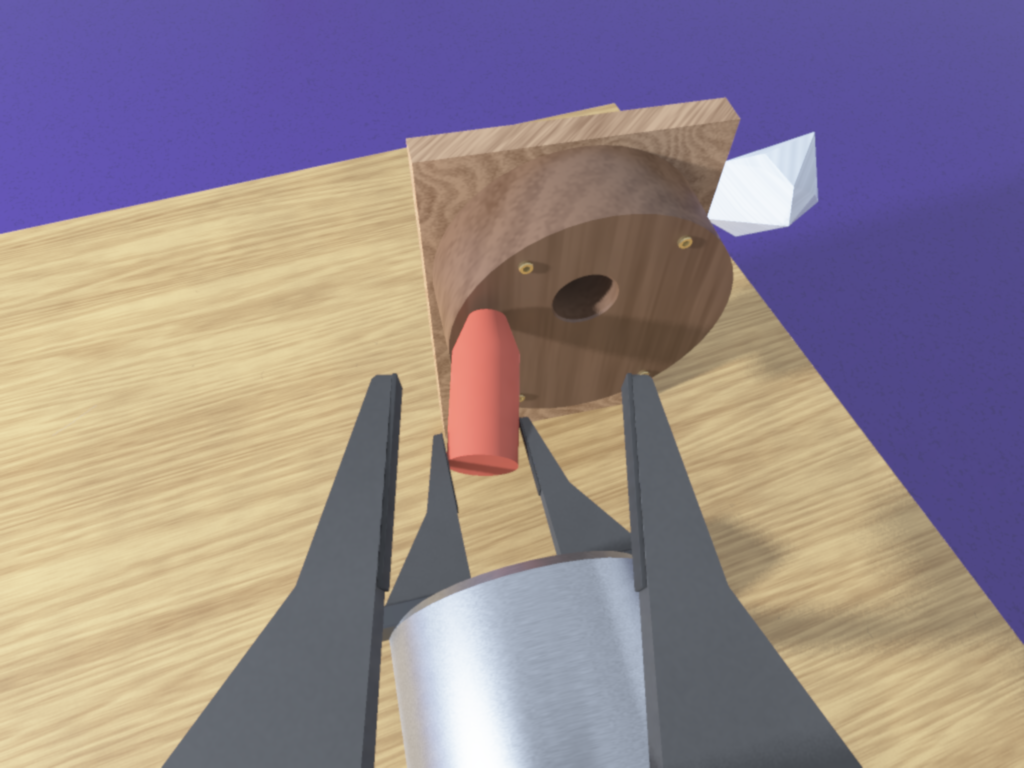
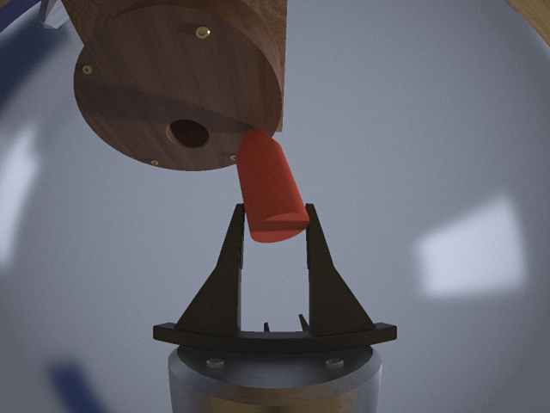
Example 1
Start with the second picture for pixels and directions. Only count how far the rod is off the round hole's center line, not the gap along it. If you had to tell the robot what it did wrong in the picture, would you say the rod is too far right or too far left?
I'd say it's too far right.
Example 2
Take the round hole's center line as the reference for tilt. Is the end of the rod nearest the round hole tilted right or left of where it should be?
left
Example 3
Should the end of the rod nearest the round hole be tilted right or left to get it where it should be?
right
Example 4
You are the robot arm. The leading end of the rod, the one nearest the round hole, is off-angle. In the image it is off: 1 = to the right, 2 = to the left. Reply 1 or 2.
2
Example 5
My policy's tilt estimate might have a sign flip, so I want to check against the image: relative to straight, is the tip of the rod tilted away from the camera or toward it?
The tip is tilted away from the camera.
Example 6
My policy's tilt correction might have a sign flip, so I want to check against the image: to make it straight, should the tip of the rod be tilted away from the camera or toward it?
The tip should be tilted toward the camera.
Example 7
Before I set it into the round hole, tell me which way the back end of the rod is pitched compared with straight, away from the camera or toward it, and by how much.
Toward the camera by 14°
